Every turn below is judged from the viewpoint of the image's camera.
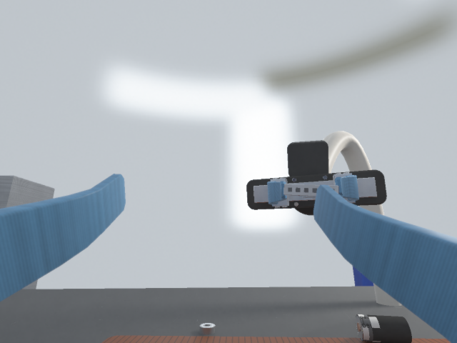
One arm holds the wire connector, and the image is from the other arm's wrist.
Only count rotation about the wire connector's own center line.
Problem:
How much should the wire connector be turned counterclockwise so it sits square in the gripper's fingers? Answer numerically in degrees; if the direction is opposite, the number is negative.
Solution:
6
